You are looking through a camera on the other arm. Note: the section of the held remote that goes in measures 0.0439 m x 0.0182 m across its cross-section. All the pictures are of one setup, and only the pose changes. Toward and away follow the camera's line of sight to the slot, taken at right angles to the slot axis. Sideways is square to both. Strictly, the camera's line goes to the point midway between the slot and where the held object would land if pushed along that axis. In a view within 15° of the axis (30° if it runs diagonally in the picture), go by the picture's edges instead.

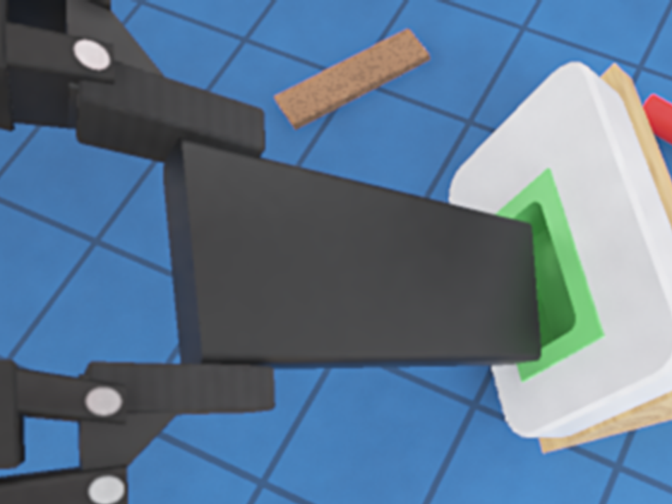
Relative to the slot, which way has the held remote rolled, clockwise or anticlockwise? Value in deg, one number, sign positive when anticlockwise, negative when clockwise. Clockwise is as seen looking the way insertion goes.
-19
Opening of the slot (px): (534, 276)
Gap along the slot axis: 3 mm

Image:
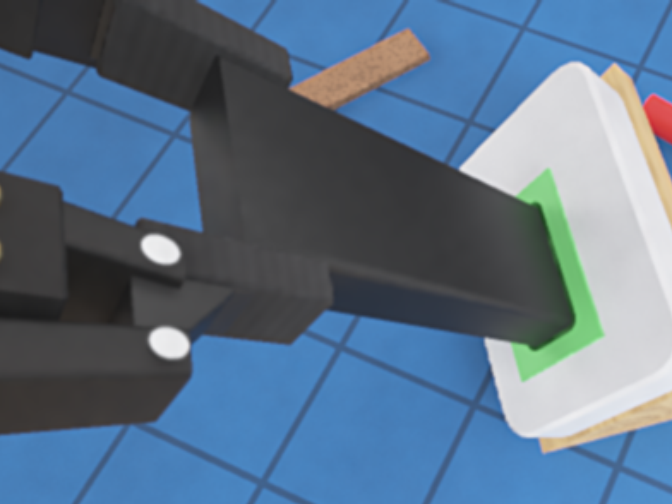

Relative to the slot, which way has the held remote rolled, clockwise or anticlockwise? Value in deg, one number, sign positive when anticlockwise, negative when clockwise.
0
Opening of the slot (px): (534, 276)
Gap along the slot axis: 0 mm

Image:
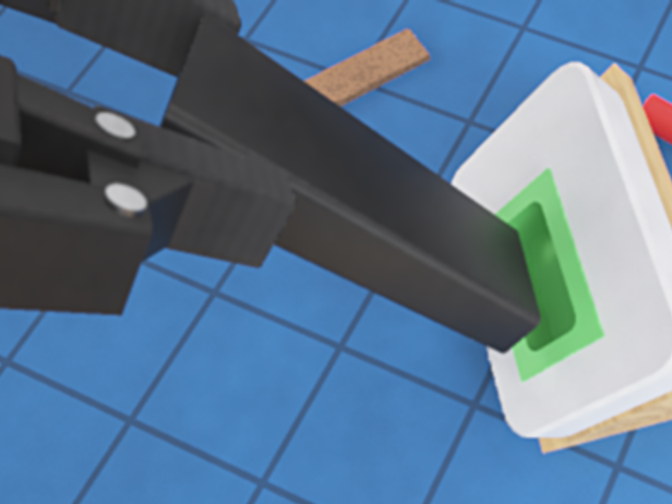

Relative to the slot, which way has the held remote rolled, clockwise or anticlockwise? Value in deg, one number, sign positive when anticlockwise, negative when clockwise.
10
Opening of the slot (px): (534, 276)
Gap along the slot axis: 7 mm

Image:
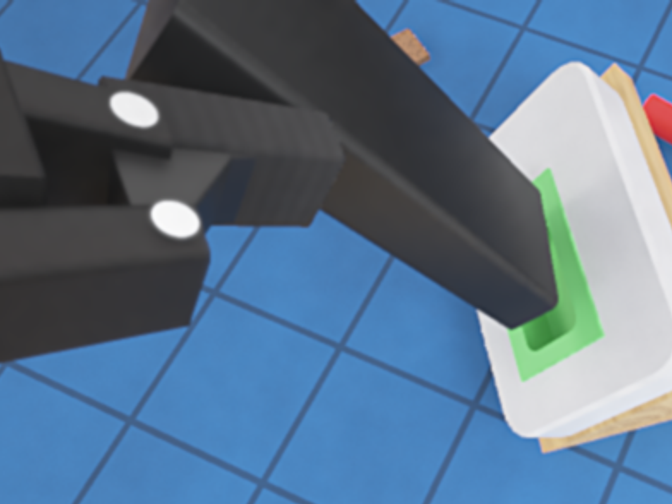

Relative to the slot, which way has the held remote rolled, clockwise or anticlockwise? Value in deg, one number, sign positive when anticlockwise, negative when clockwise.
0
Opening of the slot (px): (534, 276)
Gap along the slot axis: 15 mm

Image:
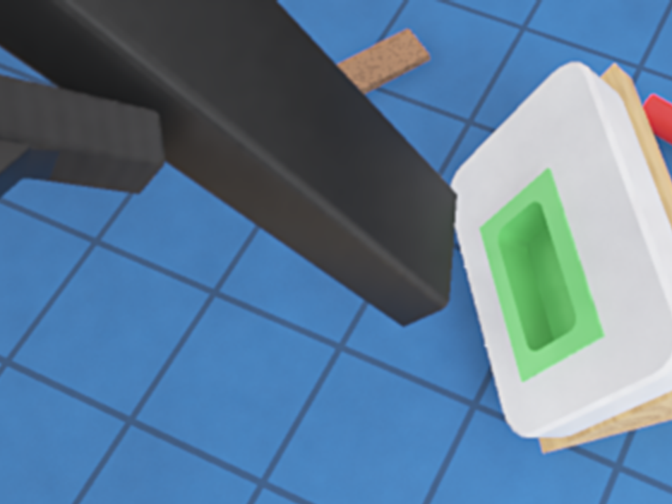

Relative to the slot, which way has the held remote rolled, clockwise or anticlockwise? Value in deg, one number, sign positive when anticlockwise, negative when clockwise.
-4
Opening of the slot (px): (534, 276)
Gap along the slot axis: 34 mm

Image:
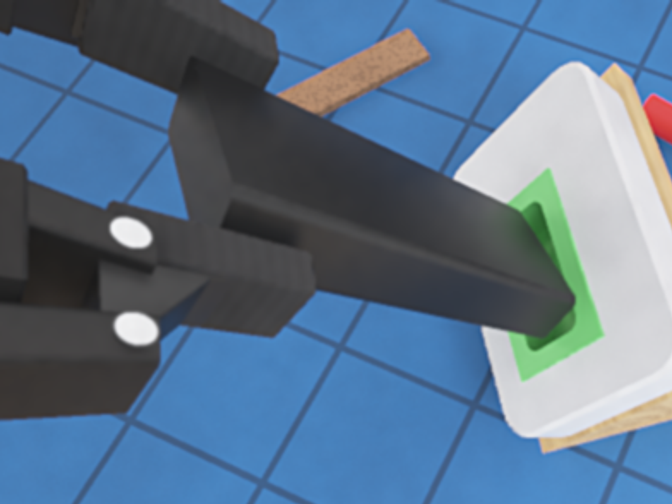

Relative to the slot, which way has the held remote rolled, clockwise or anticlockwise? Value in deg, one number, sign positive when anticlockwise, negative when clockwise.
16
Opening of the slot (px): (534, 276)
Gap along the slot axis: 3 mm

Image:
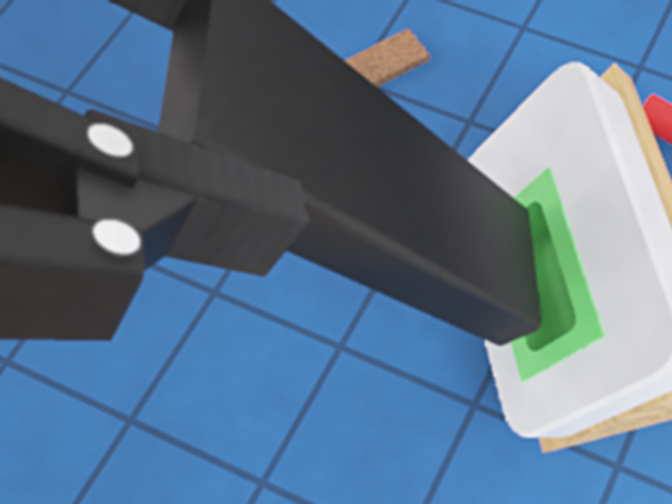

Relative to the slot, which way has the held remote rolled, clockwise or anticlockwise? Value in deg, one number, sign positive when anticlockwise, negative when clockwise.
-5
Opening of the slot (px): (534, 276)
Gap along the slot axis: 8 mm

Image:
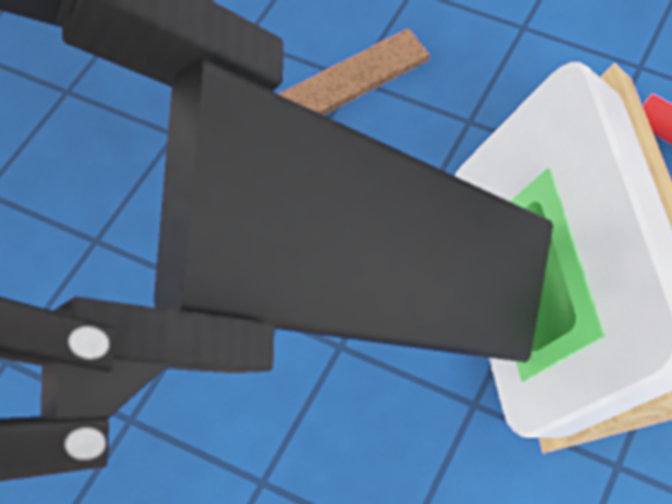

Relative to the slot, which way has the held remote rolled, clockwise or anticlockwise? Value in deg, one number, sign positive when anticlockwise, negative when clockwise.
-33
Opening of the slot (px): (534, 276)
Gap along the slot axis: 6 mm
